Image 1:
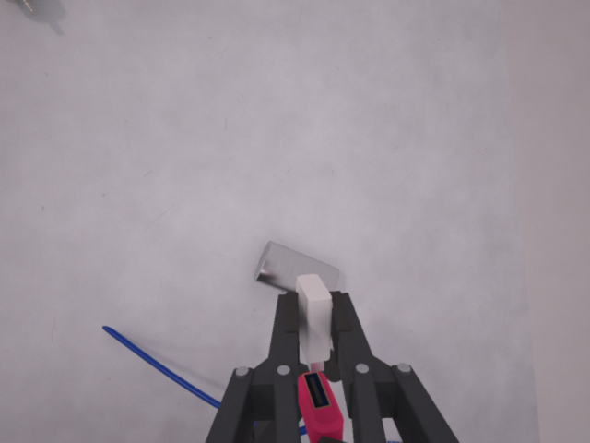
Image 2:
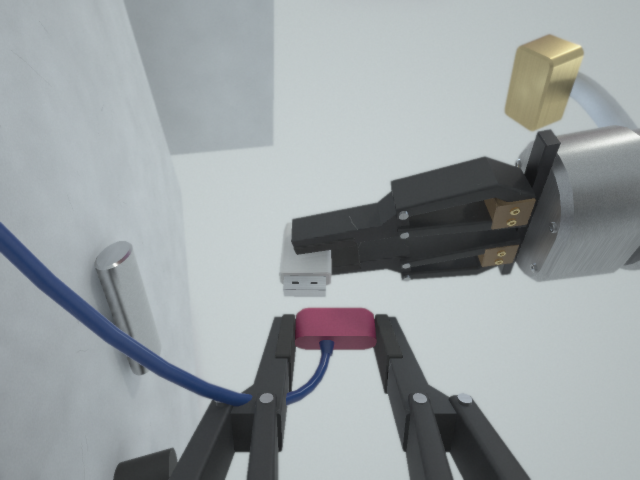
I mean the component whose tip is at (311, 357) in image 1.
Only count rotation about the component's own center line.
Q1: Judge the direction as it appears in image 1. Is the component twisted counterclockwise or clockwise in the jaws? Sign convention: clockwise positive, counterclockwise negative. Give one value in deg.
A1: -13.1
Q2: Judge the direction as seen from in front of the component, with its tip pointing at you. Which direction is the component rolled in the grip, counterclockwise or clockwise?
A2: clockwise
